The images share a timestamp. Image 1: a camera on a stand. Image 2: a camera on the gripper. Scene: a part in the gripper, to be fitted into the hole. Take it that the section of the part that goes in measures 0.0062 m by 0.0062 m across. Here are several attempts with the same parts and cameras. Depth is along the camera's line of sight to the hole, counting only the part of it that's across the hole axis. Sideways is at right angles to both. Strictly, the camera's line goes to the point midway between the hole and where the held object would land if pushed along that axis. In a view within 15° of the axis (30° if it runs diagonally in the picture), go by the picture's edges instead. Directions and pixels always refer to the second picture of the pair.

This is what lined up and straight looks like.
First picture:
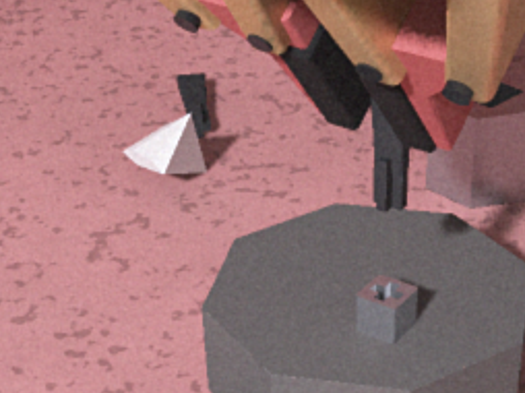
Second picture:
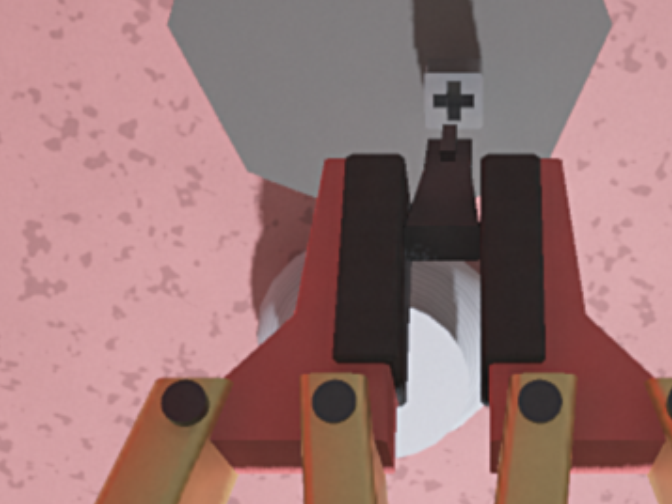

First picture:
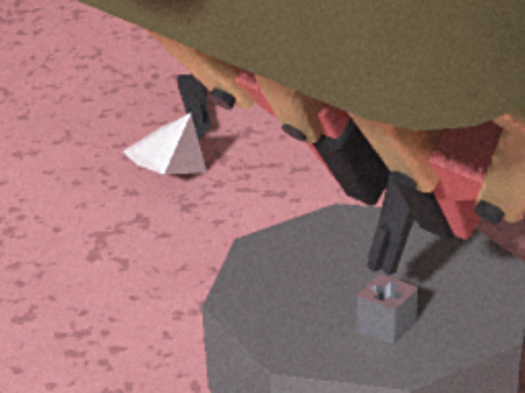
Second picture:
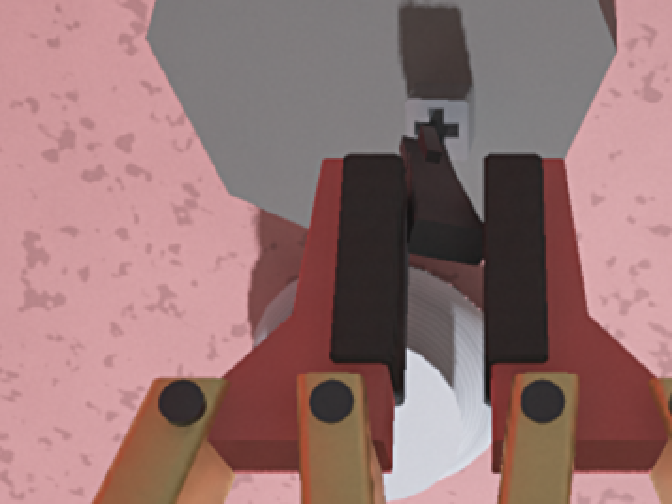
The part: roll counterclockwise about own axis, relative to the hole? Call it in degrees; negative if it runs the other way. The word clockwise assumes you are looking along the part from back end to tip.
-15.8
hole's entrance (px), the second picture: (436, 129)
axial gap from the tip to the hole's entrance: 0.0059 m
